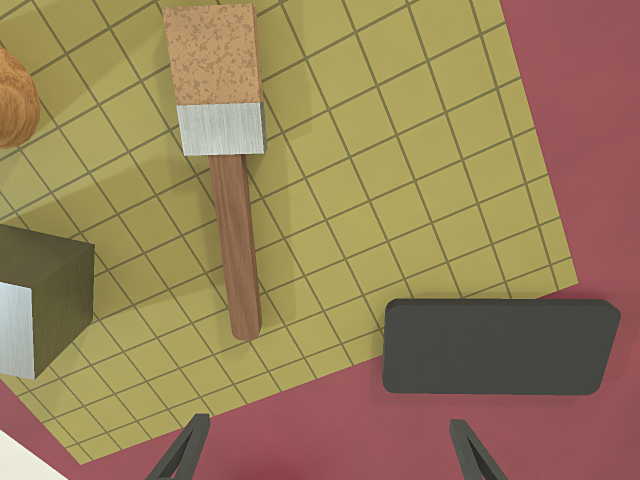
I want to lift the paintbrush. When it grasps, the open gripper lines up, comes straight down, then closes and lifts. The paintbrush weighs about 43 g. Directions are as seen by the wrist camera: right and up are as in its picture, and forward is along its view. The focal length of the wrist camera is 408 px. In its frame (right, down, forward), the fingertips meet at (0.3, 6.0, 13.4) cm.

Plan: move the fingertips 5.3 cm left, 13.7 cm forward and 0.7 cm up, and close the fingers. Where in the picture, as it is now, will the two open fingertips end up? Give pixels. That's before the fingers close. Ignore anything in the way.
(186, 318) and (304, 320)

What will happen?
It's held firmly, and lifts cleanly.
